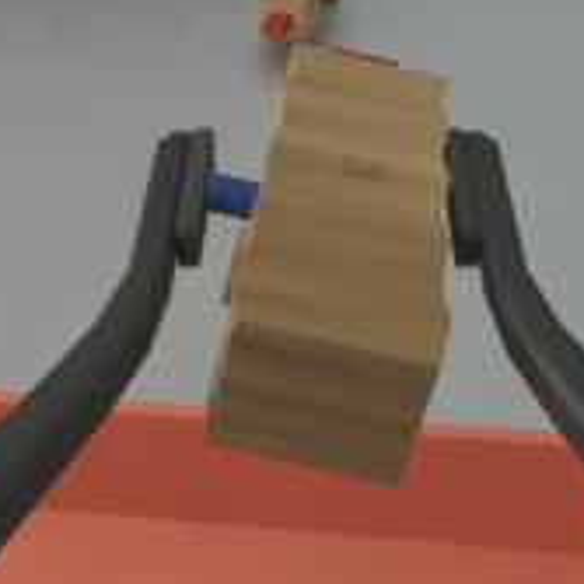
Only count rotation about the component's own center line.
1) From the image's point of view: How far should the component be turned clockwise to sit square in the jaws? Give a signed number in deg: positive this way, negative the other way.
-12
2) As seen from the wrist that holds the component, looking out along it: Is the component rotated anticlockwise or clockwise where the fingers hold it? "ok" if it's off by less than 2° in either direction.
Clockwise
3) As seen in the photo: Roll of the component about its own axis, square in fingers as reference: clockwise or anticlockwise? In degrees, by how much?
12° clockwise
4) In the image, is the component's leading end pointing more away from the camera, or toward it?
Away
